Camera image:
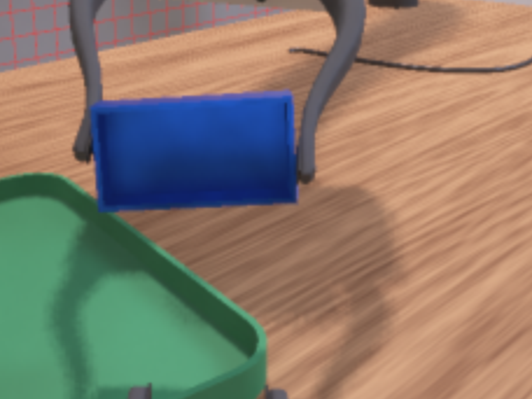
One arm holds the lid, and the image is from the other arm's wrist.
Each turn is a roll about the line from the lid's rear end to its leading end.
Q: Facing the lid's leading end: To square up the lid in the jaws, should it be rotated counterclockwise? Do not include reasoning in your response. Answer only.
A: no
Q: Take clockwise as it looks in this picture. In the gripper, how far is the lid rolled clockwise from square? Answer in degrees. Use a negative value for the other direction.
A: -9
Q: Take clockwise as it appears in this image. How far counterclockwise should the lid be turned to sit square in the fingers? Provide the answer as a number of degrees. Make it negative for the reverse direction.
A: -9
